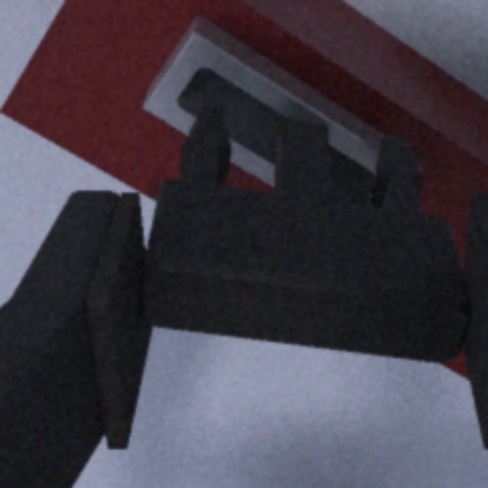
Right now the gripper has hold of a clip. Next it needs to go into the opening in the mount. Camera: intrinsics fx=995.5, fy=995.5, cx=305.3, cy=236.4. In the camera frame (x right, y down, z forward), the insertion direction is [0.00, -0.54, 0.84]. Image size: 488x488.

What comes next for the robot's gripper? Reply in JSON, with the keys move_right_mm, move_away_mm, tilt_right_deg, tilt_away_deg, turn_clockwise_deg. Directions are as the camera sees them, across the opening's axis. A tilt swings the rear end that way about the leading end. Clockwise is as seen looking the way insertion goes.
{"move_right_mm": -2.3, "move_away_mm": 1.5, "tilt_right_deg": -1, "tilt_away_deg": -1, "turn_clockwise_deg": 25}
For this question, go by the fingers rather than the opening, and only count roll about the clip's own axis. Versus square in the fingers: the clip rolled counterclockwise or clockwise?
clockwise
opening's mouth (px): (286, 145)
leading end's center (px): (301, 140)
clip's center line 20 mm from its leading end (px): (303, 208)
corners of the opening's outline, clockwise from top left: (201, 63), (393, 184), (363, 220), (173, 104)
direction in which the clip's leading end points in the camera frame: [-0.02, -0.55, 0.84]
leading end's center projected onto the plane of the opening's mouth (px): (301, 136)
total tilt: 1°
